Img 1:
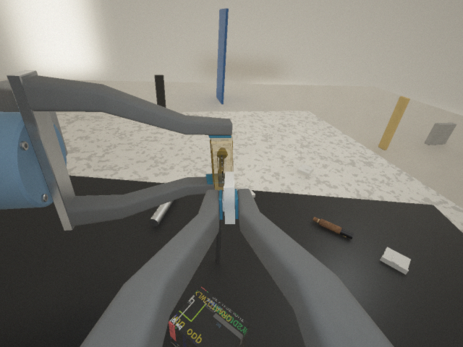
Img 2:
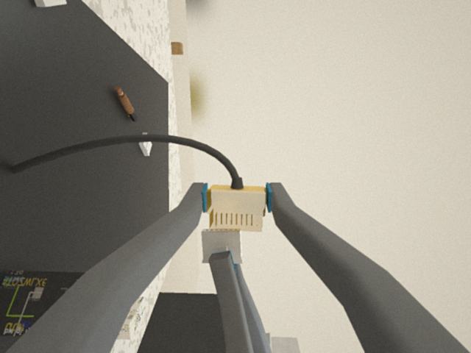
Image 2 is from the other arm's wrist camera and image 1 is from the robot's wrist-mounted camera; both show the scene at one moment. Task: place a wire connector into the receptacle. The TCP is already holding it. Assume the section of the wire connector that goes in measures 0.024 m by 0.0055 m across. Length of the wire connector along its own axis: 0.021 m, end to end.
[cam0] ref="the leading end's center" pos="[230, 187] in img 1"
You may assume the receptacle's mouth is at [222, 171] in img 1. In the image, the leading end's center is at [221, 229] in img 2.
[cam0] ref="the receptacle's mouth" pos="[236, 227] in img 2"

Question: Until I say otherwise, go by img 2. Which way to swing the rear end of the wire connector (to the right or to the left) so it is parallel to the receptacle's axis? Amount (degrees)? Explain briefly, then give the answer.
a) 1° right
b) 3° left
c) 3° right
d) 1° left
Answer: Leading end at [221, 229]
10 mm back along its center line: [222, 245]
If it were straight, that would be at [221, 244]
The difference has a component of 1.0 px to the right
At about 1.6 px/mm, that's 1.0 / 1.6 = 0.6 mm
Its rear end leans asin(0.6 / 10) = 3° that way, so its leading end points to the left
Final answer: b
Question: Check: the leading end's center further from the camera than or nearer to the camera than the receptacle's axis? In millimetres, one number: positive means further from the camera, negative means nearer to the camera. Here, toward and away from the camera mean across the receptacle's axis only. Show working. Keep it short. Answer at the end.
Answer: Img 2: leading end at [221, 229], receptacle at [236, 227]
Img 1: leading end at [230, 187], receptacle at [222, 171]
Let g be the gap along the axis, d the offset away from img 2's camera, and s the offset to the right in img 2
s ≈ -9.3 mm
In img 2 it looks 1.8 mm out along the axis: 0.93 g - 0.38 d - 0.01 s = 1.8
In img 1 it looks 5.1 mm across the axis (right is positive): 1.0 d + 0.09 s = 5.1
Solving: g = 4.3 mm, d = 5.9 mm
Final answer: 5.9
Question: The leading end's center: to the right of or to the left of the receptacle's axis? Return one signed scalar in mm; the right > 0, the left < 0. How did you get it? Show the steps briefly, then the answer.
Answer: Leading end at [221, 229], receptacle at [236, 227]
Gap along the axis ≈ 4.2 mm
Pushed straight in, it lands at [221, 223]
Its miss has a component of 15.4 px to the left
Scale that way ≈ 1.65 px/mm
Offset = 15.4 / 1.65 = 9.3 mm
Final answer: -9.3
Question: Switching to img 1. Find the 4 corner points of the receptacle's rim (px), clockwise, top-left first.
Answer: [216, 154], [226, 154], [227, 186], [218, 187]
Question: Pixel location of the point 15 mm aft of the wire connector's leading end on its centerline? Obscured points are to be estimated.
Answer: [229, 201]
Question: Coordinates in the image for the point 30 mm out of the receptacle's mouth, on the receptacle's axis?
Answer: [222, 200]
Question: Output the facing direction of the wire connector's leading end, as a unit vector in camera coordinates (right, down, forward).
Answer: [0.00, -0.47, 0.88]
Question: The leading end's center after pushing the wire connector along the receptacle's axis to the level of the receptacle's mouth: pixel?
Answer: [229, 184]
